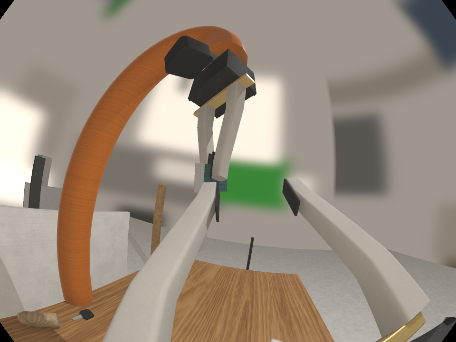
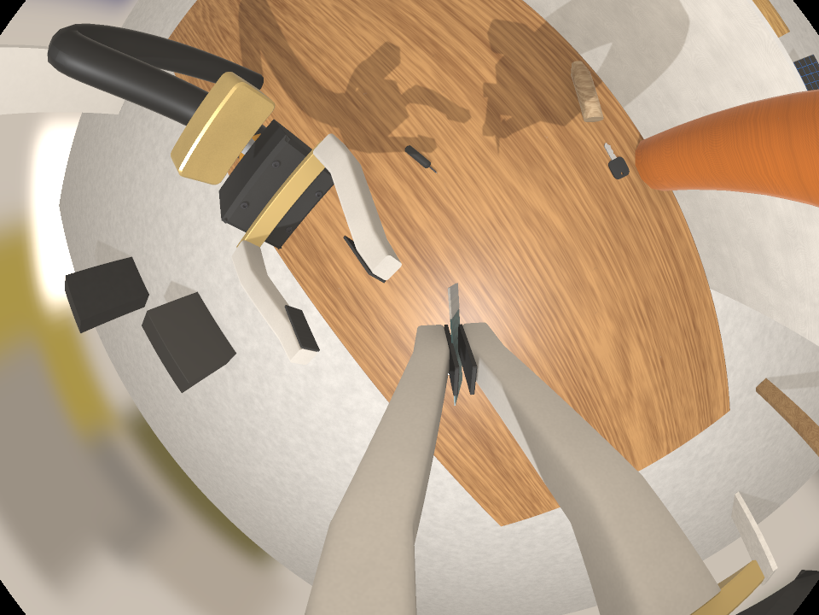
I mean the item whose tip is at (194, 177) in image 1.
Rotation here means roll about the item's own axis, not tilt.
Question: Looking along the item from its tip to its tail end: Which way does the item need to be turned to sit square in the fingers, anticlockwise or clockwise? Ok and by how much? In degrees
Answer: 15° anticlockwise
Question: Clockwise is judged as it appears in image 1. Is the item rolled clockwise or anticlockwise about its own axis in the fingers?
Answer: clockwise
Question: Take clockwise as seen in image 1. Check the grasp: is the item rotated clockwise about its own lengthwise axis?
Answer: yes
